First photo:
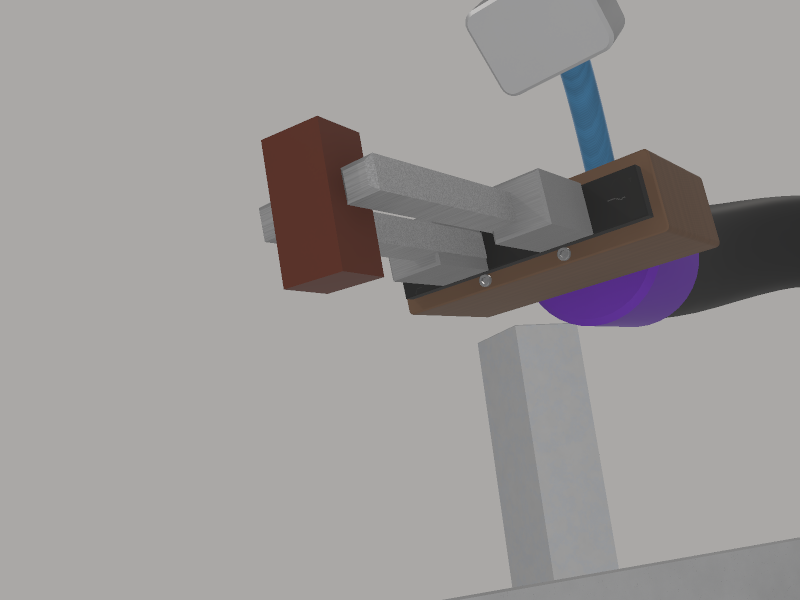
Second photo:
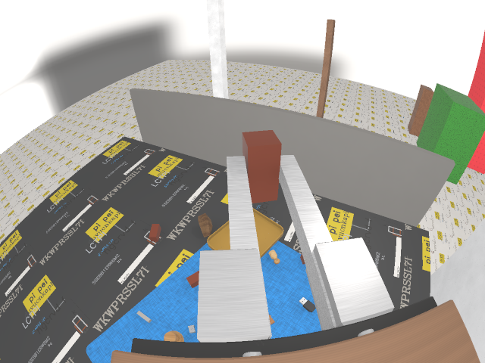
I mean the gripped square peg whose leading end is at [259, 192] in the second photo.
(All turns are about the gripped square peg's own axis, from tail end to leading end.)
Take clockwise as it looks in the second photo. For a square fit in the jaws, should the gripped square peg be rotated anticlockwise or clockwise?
Clockwise
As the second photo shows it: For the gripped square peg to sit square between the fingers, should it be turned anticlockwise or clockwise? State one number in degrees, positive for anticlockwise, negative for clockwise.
-5
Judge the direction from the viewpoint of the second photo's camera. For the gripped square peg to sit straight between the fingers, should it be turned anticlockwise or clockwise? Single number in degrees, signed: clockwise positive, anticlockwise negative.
5
